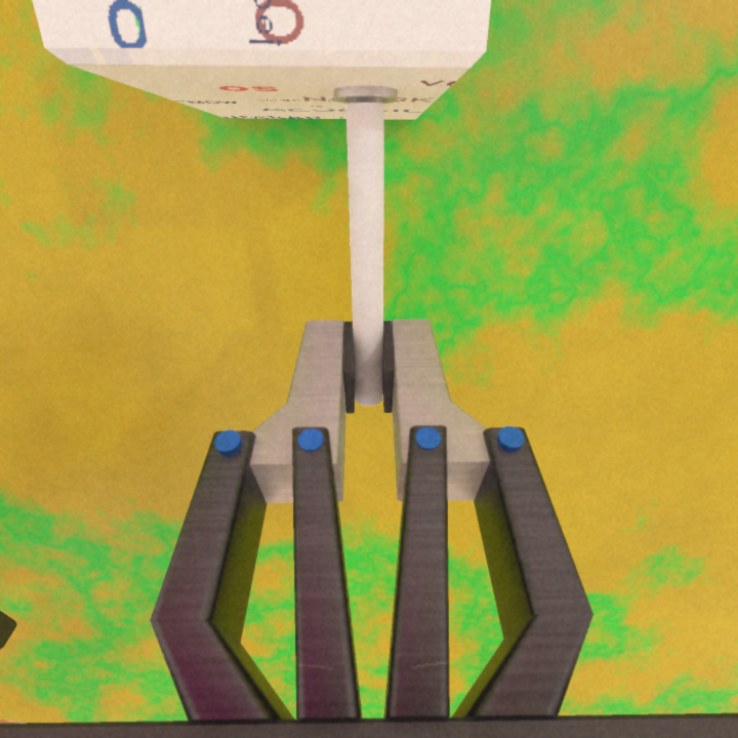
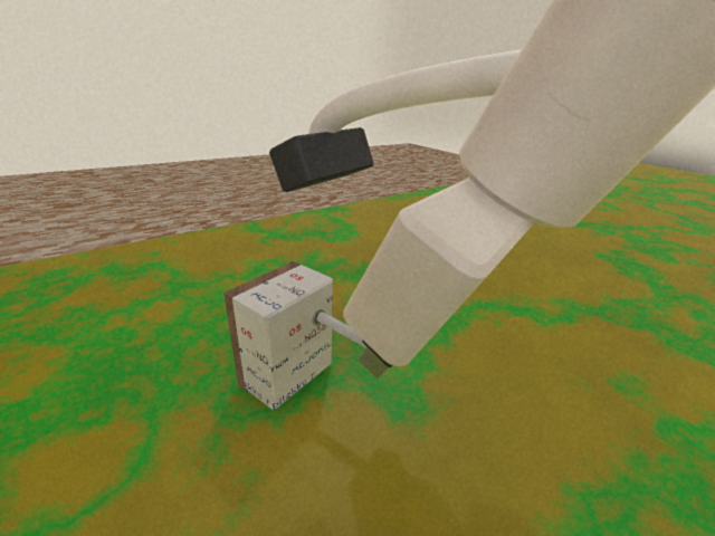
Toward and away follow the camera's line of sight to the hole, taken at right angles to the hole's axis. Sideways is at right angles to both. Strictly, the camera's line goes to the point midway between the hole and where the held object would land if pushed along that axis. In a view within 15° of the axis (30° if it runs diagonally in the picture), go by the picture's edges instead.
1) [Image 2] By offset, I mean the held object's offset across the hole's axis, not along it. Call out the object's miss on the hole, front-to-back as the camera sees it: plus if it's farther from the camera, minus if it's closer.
-1.2 mm
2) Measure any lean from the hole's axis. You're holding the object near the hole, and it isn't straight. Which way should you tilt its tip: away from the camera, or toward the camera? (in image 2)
away
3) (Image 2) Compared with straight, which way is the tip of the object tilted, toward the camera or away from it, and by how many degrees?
Toward the camera, 2.2°
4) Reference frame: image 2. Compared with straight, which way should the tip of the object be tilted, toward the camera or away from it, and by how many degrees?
Away from the camera, 2.2°
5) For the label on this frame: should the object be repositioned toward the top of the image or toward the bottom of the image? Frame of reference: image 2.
Bottom
